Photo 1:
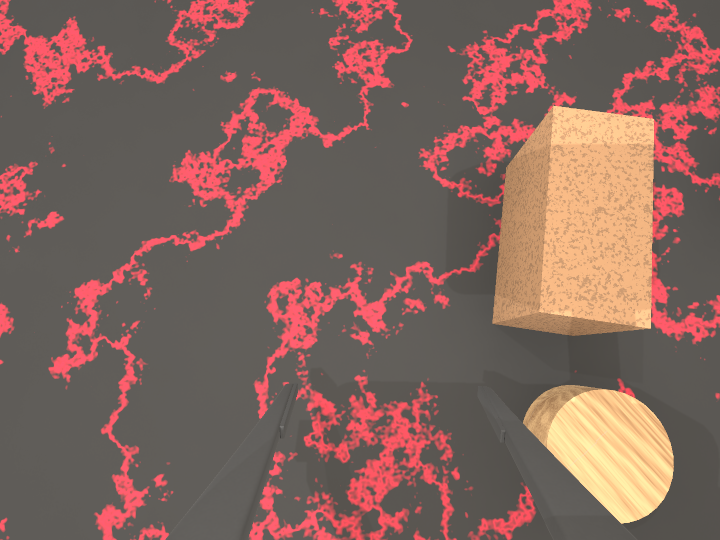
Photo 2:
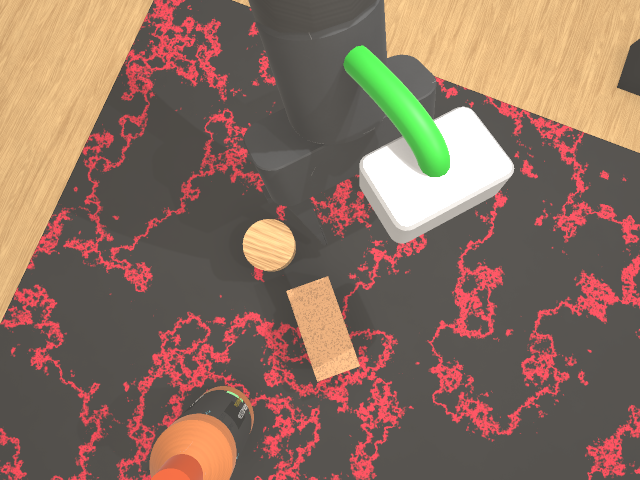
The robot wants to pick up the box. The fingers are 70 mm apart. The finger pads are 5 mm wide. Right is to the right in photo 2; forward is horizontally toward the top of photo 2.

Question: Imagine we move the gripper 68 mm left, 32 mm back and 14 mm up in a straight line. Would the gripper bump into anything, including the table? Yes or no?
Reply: No
